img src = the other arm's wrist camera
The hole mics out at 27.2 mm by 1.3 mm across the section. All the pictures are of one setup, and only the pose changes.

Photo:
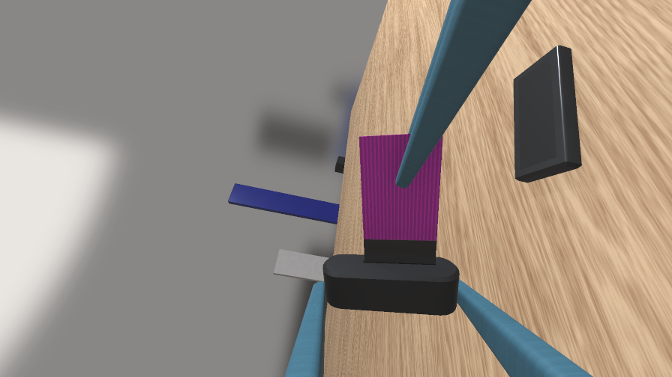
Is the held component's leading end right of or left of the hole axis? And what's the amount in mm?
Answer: 0.1 mm right
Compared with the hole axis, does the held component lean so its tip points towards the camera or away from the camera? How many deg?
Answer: 0.0 degrees
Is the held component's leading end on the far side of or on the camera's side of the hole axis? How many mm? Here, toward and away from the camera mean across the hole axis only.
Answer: 0.3 mm to the camera's side
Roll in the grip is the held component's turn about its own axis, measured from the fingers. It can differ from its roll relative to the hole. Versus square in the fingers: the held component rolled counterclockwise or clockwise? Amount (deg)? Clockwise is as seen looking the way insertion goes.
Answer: 0.0 degrees
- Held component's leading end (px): x=399, y=262
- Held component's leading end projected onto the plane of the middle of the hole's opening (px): x=399, y=262
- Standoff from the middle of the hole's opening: 0.2 mm

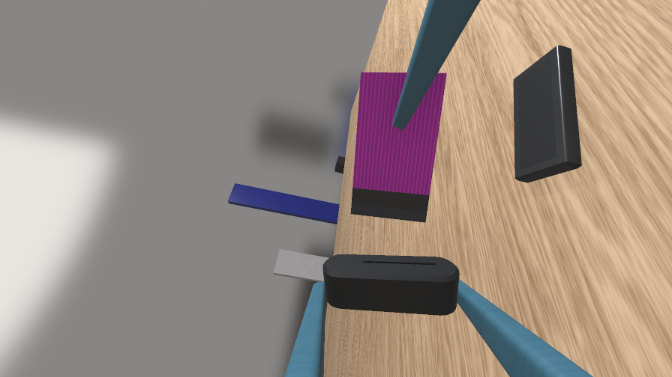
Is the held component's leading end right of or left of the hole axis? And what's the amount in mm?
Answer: 4.1 mm left
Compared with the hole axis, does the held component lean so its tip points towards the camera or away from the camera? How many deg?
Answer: 6.7 degrees towards
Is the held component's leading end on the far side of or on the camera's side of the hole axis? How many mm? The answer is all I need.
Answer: 1.4 mm to the camera's side
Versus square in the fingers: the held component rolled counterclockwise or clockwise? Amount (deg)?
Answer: 0.4 degrees clockwise
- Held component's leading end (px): x=387, y=217
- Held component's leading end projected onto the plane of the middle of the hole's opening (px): x=387, y=263
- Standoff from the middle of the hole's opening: 19.7 mm

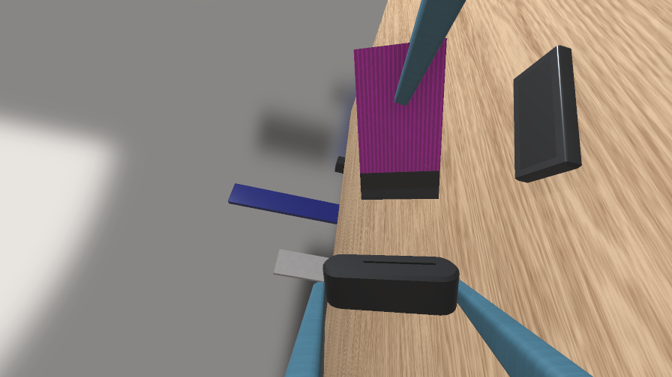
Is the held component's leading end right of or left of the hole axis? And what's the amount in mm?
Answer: 0.0 mm
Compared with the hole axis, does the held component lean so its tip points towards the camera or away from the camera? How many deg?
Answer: 0.0 degrees
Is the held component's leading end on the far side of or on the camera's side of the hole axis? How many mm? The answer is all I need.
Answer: 0.0 mm
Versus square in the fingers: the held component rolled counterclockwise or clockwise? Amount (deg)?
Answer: 0.0 degrees
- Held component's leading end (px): x=398, y=198
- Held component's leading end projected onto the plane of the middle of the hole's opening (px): x=398, y=262
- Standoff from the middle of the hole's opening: 26.5 mm

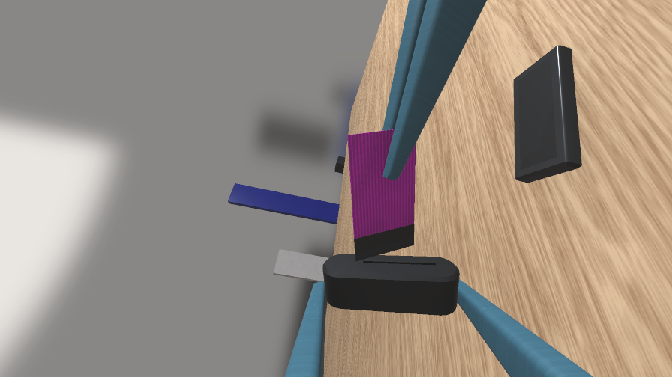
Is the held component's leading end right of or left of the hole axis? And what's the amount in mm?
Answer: 5.1 mm left
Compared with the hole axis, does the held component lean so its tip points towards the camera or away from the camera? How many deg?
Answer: 0.0 degrees
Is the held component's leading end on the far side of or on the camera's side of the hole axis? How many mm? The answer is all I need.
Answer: 4.6 mm to the far side
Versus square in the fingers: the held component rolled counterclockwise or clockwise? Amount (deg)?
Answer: 3.6 degrees clockwise
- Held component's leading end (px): x=385, y=252
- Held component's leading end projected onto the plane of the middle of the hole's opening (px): x=385, y=255
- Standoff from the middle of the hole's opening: 1.2 mm
